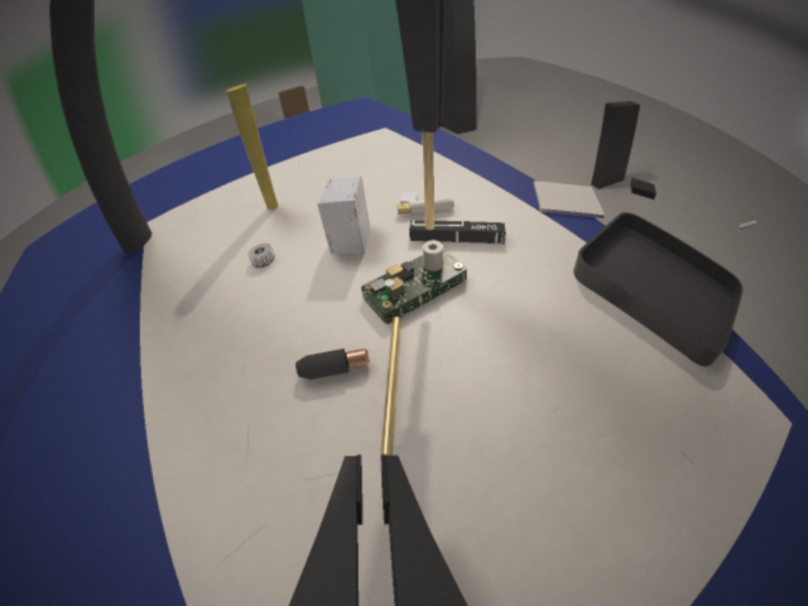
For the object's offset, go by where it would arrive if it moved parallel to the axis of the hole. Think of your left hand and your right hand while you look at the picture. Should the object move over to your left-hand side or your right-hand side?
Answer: It should move over to the right-hand side.
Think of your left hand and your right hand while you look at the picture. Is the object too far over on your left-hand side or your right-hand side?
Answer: It's too far over on the left-hand side.
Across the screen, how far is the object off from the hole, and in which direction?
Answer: 1.5 mm to the left
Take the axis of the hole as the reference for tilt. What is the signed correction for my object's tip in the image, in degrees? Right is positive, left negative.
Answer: 2°
